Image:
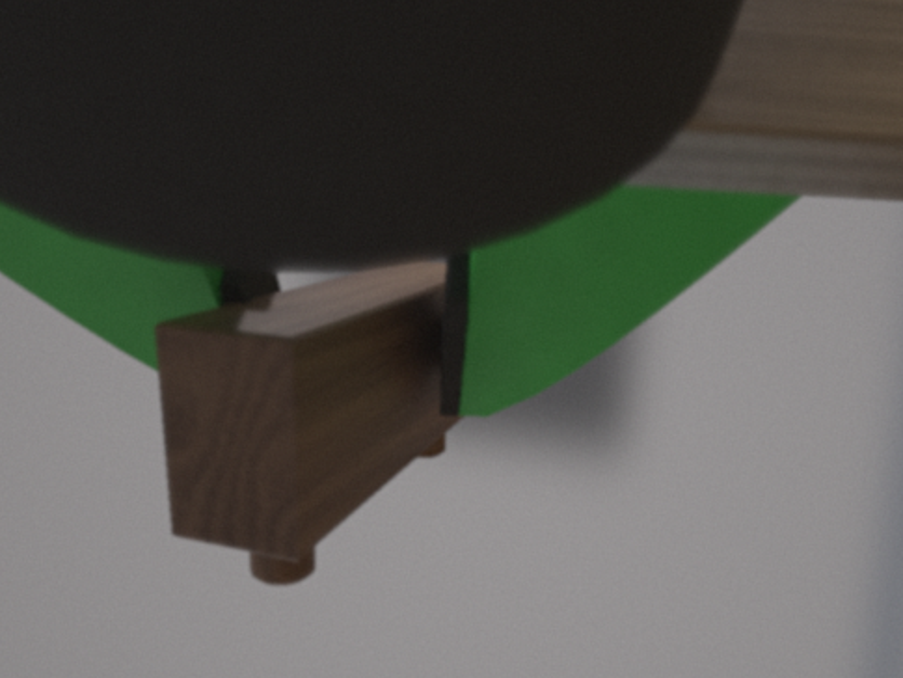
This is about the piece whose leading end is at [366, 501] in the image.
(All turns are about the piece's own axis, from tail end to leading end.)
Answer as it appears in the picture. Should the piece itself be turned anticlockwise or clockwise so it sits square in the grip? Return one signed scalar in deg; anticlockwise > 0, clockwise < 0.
20
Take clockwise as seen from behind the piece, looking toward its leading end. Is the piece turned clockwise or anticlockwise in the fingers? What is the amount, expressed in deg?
20° clockwise
